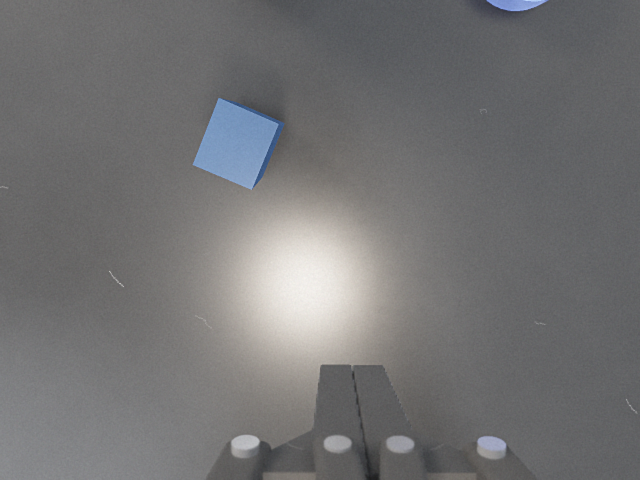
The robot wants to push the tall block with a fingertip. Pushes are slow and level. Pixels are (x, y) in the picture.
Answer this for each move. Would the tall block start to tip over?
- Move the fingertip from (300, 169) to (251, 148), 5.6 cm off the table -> Yes.
